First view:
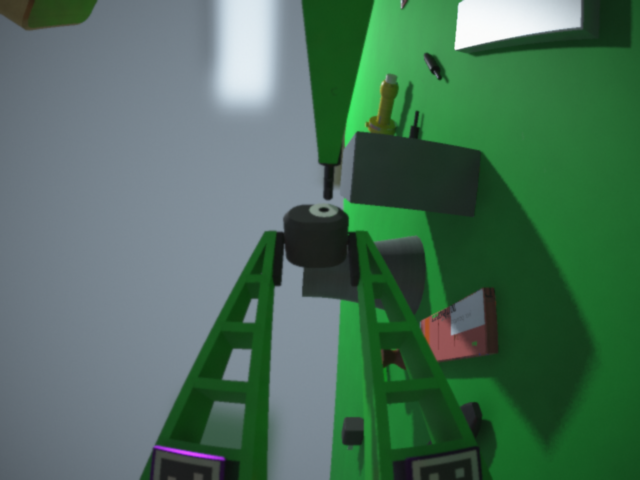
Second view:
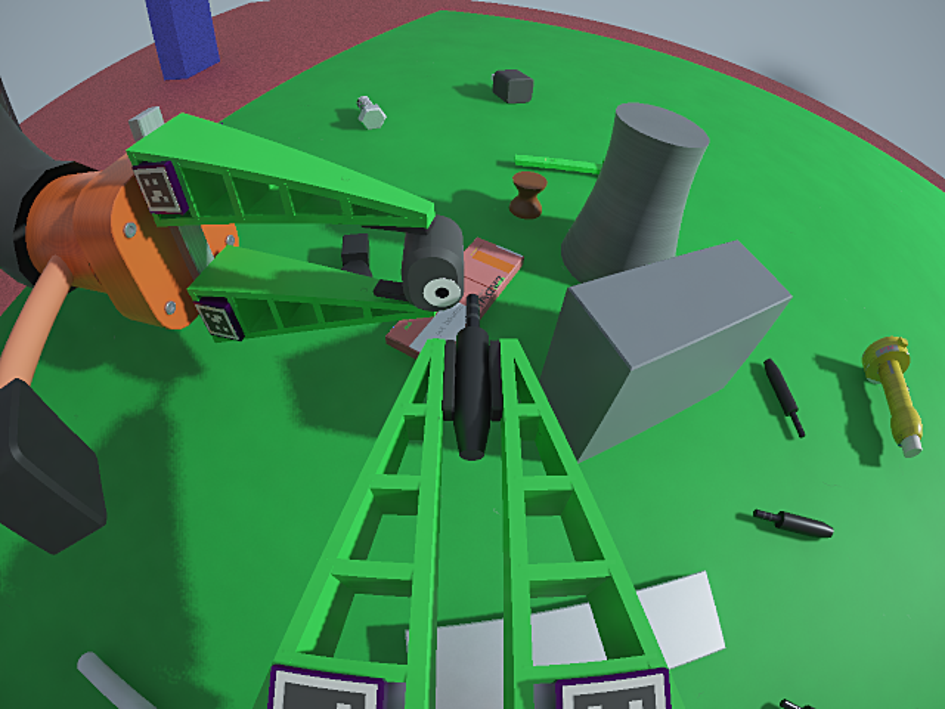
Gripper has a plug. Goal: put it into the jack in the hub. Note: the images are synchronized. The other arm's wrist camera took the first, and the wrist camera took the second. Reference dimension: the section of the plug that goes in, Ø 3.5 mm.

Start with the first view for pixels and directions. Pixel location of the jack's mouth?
(323,209)
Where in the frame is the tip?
(327,198)
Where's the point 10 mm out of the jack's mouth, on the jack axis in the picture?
(324,182)
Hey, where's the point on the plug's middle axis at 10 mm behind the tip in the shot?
(329,173)
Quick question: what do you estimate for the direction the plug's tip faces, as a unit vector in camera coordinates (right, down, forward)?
[-0.03, 0.80, 0.60]
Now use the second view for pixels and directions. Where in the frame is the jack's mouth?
(441,292)
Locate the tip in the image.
(472,297)
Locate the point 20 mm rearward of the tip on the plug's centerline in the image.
(472,356)
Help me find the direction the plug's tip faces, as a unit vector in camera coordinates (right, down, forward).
[0.01, -0.78, 0.62]
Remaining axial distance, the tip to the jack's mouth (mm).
0 mm
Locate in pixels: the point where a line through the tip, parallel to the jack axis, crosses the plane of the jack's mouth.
(472,296)
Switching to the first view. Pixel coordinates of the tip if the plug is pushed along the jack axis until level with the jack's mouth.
(327,199)
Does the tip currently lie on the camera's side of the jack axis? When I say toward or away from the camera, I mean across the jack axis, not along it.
no
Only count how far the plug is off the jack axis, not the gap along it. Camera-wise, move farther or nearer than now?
Nearer
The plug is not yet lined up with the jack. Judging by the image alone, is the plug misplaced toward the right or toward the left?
Toward the right
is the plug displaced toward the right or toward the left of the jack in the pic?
toward the right
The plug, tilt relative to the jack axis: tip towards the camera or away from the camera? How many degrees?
2° away
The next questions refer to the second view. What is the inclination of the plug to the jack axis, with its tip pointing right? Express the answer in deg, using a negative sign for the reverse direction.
3
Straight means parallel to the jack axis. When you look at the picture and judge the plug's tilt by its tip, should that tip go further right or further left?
The tip should go further left.
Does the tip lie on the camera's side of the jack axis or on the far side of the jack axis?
far side
